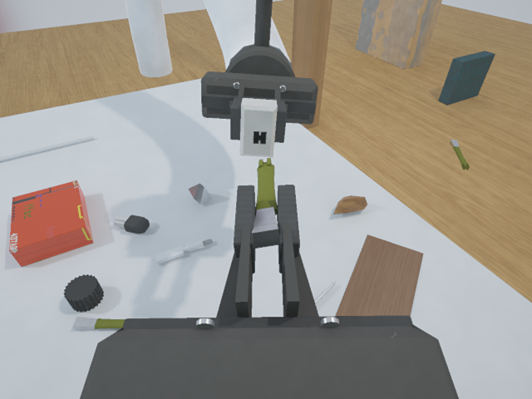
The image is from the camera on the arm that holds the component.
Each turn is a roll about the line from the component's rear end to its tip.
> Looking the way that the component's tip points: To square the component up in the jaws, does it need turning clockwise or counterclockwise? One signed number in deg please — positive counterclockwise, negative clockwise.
-10
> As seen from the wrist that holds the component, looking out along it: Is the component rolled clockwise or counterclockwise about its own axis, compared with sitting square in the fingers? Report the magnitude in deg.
10° counterclockwise
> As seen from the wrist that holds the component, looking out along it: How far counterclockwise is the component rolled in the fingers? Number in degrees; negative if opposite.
10
